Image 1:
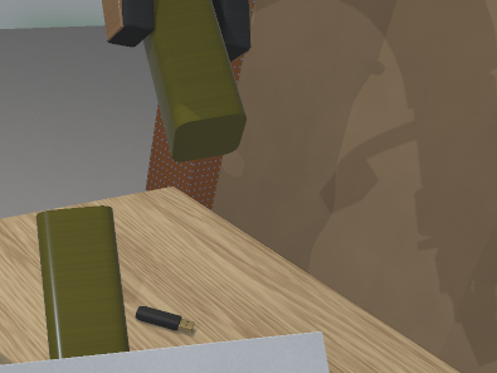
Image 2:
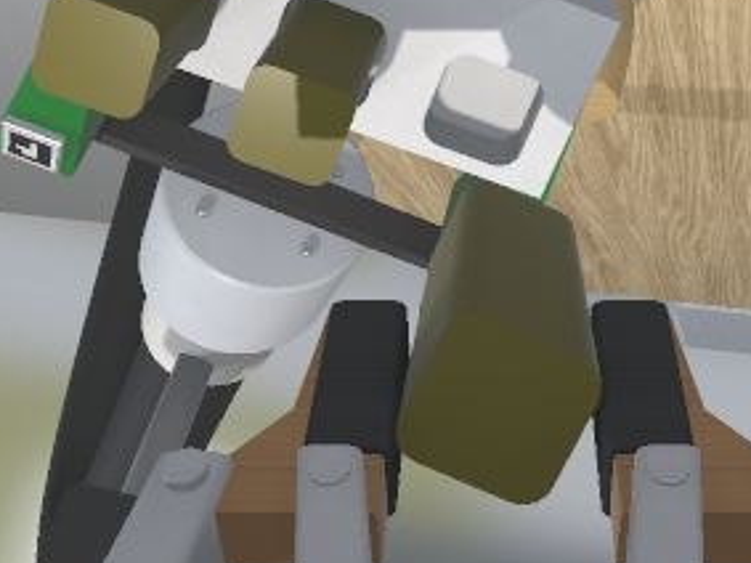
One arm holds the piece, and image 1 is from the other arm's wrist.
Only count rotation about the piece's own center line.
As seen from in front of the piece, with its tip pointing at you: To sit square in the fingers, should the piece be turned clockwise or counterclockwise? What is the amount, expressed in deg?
25° clockwise

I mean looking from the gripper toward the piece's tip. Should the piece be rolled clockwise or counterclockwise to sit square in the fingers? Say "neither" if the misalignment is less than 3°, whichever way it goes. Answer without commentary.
counterclockwise

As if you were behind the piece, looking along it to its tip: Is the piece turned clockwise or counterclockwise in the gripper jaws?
clockwise
